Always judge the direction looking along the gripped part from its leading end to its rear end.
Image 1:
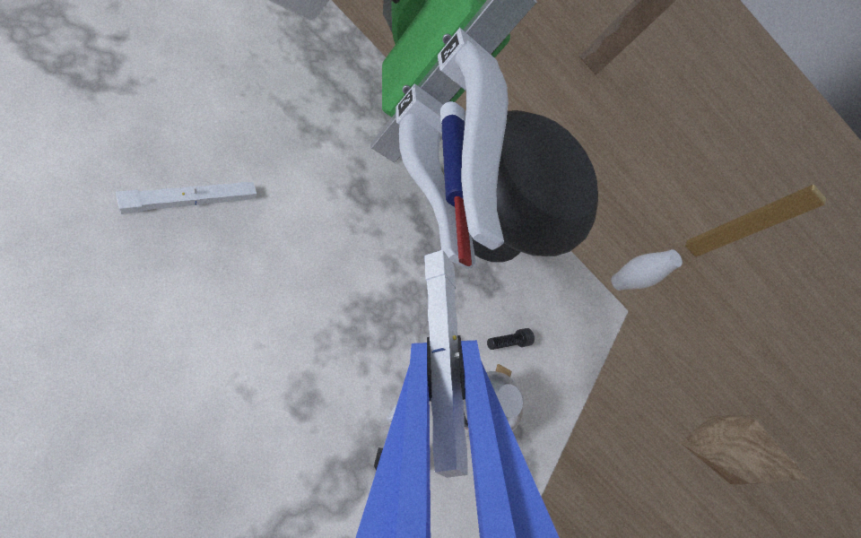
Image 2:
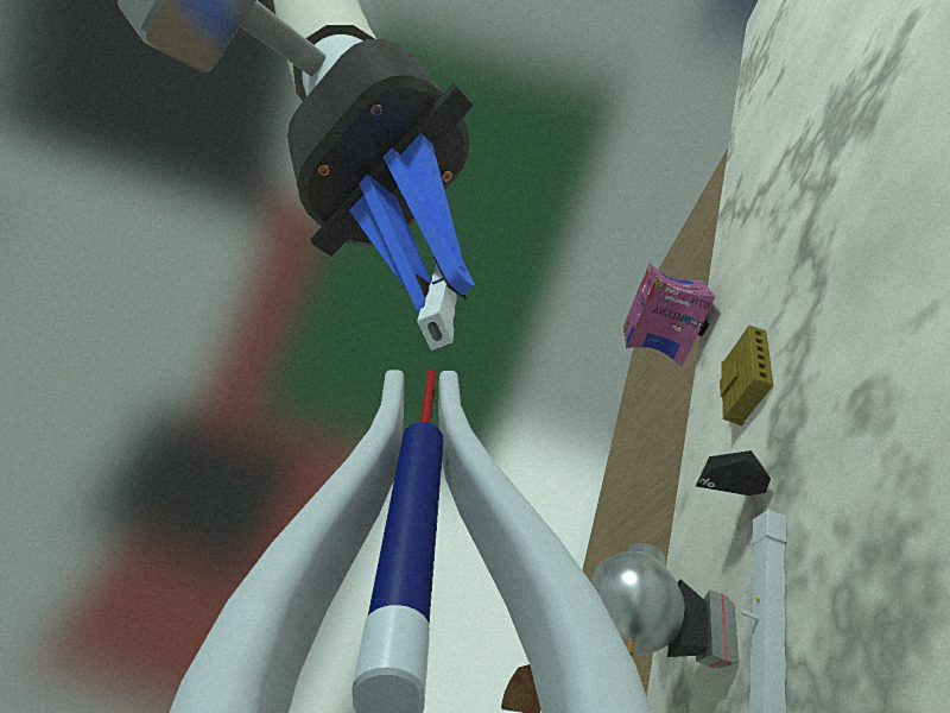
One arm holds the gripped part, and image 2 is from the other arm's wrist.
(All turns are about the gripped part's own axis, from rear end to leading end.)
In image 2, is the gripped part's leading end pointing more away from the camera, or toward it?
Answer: toward

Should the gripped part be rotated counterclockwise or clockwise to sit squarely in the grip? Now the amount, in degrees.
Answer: 22° counterclockwise

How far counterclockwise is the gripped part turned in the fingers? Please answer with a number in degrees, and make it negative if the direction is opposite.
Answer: -22
